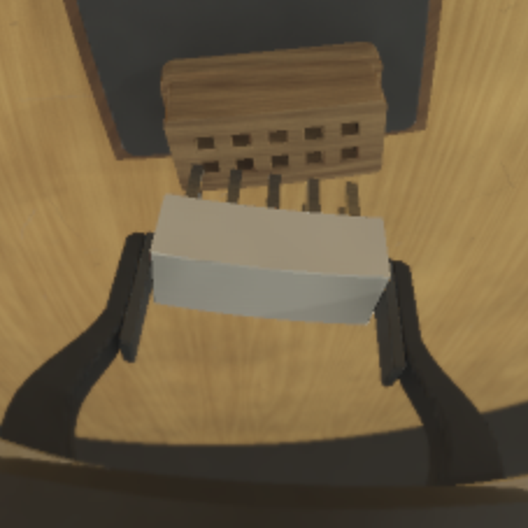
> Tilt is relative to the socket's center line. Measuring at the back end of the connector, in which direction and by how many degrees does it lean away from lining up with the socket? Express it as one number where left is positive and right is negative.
+6°
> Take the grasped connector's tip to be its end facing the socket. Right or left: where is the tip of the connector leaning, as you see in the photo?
right
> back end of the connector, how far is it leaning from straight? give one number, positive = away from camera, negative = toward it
-5°
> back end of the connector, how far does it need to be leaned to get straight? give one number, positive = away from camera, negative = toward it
+5°
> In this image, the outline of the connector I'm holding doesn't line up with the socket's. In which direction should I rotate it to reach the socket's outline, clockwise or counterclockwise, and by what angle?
Counterclockwise, 11°.
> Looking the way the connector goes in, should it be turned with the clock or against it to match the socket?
Against it
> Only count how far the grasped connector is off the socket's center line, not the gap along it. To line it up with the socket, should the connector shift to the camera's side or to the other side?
the camera's side
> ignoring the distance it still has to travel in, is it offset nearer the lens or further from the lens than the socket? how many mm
further from the lens, 1.3 mm
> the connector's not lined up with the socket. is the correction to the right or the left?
to the right
